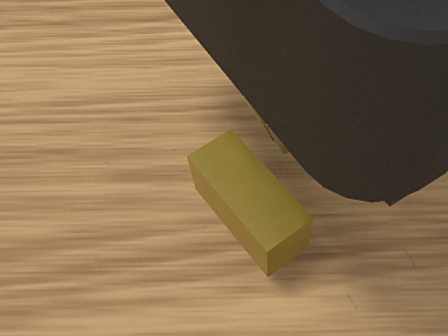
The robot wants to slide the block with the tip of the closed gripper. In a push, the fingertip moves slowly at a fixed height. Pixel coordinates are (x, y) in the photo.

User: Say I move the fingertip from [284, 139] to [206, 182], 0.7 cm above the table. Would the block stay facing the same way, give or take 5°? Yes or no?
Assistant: No
